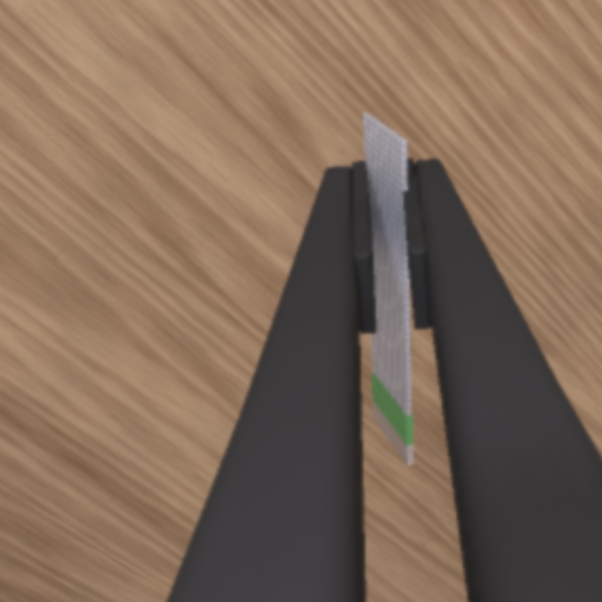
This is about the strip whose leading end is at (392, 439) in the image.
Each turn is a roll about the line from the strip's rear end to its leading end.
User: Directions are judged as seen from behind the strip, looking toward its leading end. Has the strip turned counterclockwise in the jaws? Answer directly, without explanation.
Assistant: yes
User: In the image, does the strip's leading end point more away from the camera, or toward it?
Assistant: away
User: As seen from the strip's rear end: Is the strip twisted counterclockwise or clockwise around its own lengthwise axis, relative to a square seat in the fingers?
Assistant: counterclockwise
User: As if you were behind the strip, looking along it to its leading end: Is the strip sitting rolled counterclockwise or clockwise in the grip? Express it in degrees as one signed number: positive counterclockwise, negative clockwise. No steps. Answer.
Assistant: 23
